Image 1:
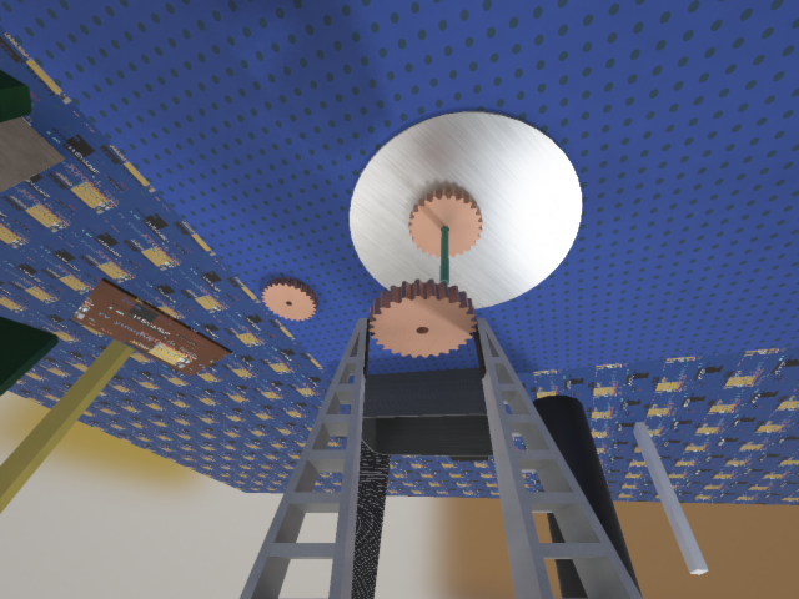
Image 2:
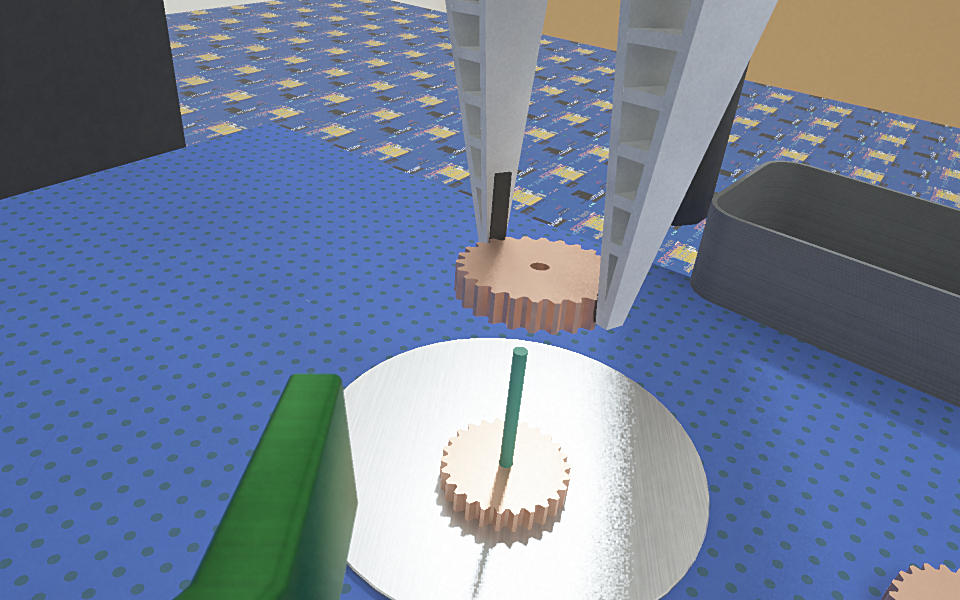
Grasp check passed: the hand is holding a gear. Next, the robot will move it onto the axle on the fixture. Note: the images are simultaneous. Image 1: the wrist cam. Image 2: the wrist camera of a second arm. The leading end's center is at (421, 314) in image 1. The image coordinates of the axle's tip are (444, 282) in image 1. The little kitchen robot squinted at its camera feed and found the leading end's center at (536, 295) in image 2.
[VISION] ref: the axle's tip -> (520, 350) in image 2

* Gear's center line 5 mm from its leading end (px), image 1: (422, 323)
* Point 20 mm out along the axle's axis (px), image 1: (444, 309)
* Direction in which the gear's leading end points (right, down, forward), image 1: [0.00, -0.76, 0.65]
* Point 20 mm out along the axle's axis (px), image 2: (527, 299)
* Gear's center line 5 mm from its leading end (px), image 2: (538, 279)
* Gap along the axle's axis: 30.0 mm
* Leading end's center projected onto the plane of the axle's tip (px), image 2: (525, 375)
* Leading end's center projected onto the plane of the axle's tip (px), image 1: (424, 272)
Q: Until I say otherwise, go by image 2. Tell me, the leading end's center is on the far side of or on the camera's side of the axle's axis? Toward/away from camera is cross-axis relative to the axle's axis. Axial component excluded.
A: Camera's side
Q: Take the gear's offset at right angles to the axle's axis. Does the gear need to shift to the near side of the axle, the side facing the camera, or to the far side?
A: far
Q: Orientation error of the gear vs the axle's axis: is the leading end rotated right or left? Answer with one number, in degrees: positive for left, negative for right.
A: -1.1
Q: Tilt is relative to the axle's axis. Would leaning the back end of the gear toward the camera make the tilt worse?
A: No
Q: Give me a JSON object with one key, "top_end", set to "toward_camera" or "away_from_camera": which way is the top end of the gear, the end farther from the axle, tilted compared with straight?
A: {"top_end": "away_from_camera"}
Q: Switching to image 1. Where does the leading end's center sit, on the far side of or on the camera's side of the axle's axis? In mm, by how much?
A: 7.1 mm to the camera's side
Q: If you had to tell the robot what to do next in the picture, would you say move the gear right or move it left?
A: I'd say move it right.
